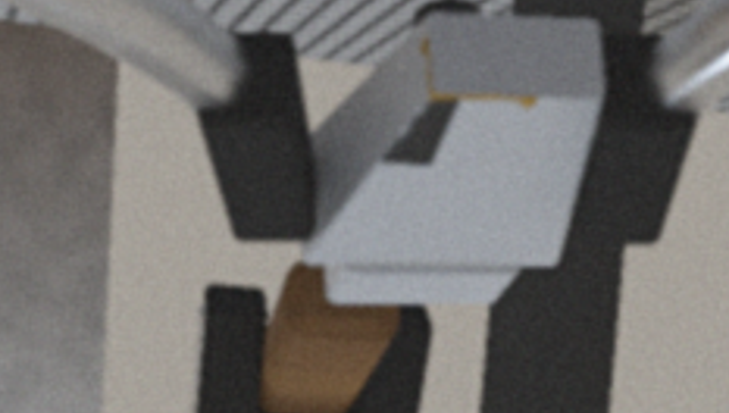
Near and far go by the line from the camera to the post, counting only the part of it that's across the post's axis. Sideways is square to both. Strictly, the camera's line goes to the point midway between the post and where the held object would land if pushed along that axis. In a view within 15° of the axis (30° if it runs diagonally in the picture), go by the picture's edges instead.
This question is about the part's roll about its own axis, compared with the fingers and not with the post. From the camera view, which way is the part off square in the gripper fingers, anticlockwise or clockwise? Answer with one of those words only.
anticlockwise
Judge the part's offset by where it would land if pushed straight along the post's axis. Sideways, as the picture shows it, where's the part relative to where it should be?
Too far right
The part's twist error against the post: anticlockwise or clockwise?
The twist error is anticlockwise.
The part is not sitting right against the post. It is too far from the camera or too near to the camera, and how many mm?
Too far from the camera, by 3.1 mm.
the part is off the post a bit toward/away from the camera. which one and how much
away, 3.1 mm
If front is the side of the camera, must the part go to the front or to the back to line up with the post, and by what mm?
To the front, 3.1 mm.
